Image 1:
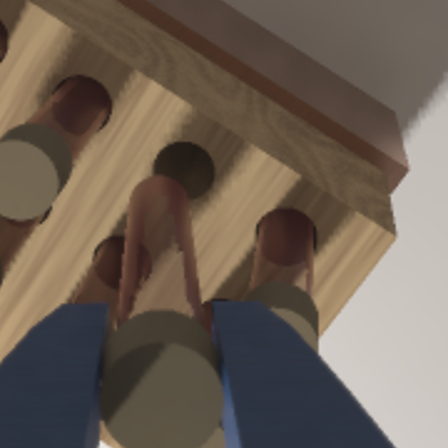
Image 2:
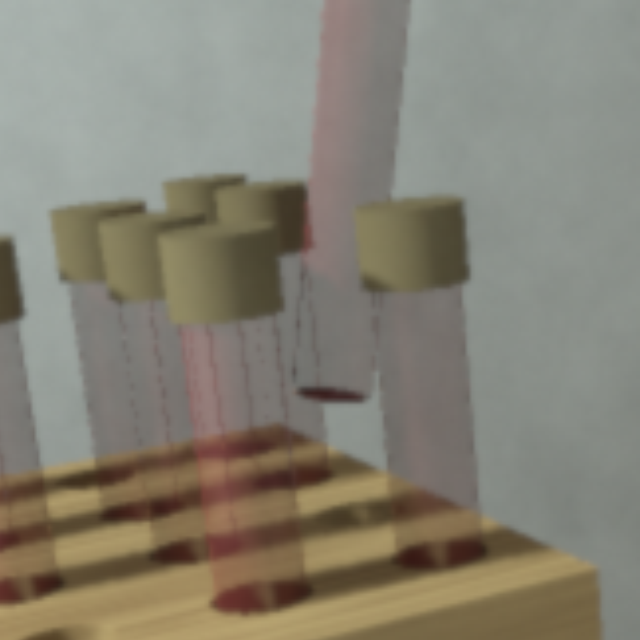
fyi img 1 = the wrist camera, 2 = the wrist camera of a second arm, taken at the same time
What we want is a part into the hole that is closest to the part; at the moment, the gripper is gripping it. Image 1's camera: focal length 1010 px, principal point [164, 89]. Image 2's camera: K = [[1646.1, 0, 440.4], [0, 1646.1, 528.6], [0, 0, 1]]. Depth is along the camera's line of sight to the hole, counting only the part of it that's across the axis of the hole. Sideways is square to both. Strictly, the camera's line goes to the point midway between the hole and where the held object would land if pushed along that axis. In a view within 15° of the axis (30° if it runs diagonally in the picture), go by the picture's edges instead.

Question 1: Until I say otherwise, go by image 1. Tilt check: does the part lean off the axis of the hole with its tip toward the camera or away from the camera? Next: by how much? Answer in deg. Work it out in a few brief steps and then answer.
Tip at [158, 203]
50 mm back along its center line: [159, 272]
If it were straight, that would be at [118, 297]
The difference has a component of 36.2 px toward the camera
At about 4.69 px/mm, that's 36.2 / 4.69 = 7.7 mm
Its tail end leans asin(7.7 / 50) = 9° that way, so its tip points away from the camera
Answer: Away, 9°

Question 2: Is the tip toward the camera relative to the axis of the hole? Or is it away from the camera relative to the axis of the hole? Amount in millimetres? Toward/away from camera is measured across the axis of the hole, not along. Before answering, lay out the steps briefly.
Image 1: tip at [158, 203], hole at [183, 171]
Image 2: tip at [331, 395], hole at [360, 513]
Let g be the gap along the axis, d the offset away from image 1's camera, and s the offset to the right in image 1
s ≈ -2.6 mm
In image 1 it looks 9.5 mm out along the axis: 0.35 g + 0.94 d + 0.01 s = 9.5
In image 2 it looks 21.6 mm out along the axis: 0.96 g - 0.15 d - 0.23 s = 21.6
Solving: g = 22.2 mm, d = 1.9 mm
Answer: Away, 1.9 mm

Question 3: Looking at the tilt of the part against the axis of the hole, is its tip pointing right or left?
Left

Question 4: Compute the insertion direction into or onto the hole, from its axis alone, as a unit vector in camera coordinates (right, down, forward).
[0.15, -0.25, 0.96]

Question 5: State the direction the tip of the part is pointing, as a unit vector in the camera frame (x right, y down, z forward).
[-0.01, -0.15, 0.99]

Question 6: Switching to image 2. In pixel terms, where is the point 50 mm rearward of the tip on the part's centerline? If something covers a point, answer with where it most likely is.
[357, 109]

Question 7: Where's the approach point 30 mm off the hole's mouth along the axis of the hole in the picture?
[343, 351]

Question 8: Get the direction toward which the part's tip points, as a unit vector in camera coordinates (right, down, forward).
[-0.11, 0.95, 0.28]

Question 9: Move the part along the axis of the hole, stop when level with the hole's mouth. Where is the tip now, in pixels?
[344, 513]

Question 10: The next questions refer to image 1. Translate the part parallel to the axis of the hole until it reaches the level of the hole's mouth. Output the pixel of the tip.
[172, 173]
